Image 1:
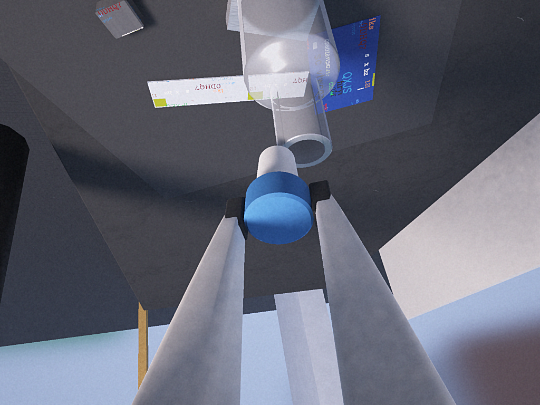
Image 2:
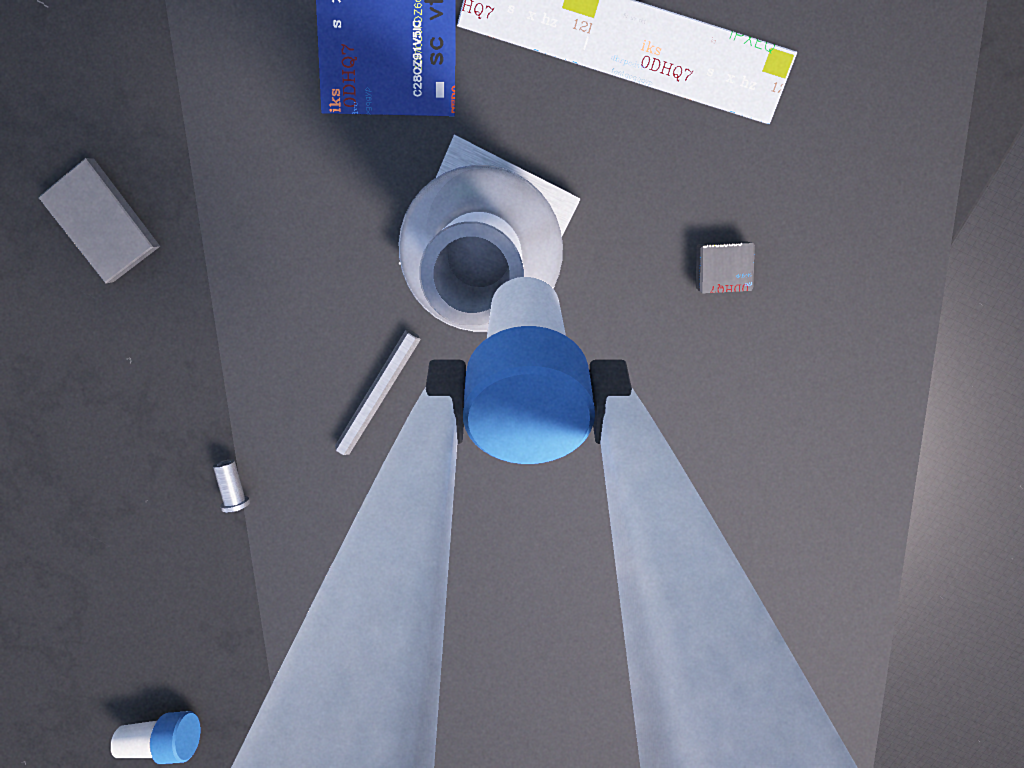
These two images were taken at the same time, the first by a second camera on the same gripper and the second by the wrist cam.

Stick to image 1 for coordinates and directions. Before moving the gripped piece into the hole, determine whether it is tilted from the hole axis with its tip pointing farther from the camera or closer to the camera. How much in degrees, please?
farther, 22 deg
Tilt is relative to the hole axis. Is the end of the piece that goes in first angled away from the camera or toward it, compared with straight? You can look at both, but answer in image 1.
away
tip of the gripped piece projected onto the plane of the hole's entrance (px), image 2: (524, 301)
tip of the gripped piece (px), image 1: (276, 161)
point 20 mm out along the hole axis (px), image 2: (465, 289)
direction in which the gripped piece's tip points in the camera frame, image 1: [0.00, -0.64, 0.77]
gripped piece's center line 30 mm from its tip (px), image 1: (278, 206)
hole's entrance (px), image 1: (305, 152)
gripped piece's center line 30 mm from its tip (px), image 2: (528, 393)
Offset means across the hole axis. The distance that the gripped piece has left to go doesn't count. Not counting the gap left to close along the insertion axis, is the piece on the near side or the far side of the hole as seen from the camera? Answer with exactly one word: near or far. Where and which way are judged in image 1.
near
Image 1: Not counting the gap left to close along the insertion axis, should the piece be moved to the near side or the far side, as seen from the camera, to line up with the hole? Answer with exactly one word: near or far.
far
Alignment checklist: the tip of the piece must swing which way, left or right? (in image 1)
left
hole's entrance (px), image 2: (471, 275)
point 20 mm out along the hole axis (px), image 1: (312, 191)
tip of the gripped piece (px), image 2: (525, 306)
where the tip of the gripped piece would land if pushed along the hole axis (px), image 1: (275, 150)
